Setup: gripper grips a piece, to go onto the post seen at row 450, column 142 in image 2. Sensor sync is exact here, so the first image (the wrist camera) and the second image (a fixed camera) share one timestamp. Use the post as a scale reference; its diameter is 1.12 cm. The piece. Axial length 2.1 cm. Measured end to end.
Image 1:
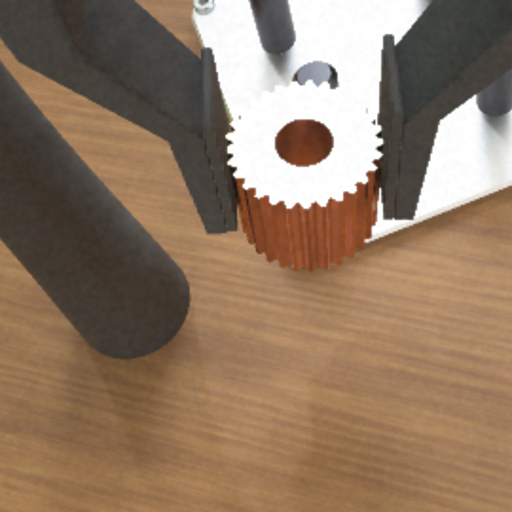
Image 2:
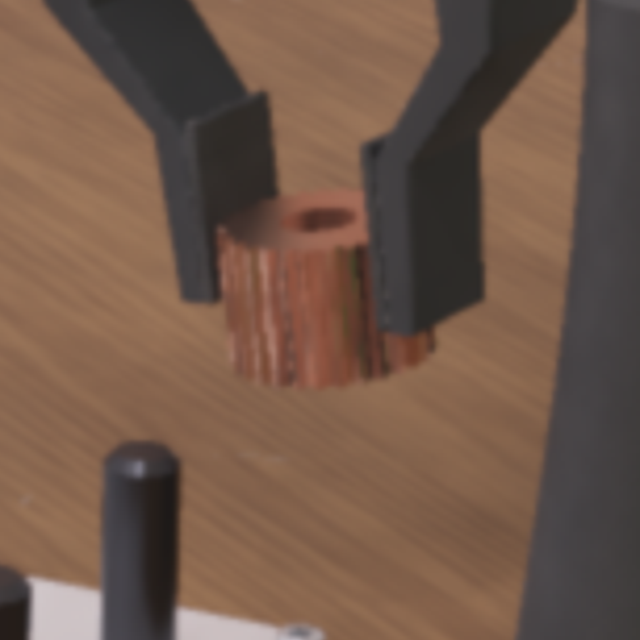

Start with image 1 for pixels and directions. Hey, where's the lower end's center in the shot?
(309, 212)
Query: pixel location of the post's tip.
(314, 74)
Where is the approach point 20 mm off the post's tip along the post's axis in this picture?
(299, 1)
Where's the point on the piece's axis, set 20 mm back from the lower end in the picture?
(304, 145)
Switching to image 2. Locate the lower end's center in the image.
(333, 354)
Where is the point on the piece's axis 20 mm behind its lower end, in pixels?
(320, 224)
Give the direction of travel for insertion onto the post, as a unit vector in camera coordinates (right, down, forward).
[0.01, 0.94, 0.35]
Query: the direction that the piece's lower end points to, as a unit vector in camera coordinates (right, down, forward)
[0.13, 0.94, 0.30]
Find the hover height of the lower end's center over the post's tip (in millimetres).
4 mm
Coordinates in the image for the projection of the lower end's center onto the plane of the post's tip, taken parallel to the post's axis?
(332, 380)
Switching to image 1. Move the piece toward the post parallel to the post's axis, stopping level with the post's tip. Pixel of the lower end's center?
(312, 223)
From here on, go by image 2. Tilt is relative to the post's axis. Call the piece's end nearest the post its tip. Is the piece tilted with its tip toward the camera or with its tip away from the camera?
It's tilted 2° with its tip toward the camera.
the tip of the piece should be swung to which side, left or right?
left
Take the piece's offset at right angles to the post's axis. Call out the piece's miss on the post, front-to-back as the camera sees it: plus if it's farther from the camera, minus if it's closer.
+29 mm
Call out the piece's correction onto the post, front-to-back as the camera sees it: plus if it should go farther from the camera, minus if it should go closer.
-29 mm
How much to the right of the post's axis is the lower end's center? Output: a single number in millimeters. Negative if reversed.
27
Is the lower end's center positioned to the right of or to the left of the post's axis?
Right
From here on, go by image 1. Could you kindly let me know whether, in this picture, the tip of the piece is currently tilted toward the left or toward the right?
The tip is tilted toward the left.
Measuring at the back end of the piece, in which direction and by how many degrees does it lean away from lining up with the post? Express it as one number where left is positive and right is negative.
-7°
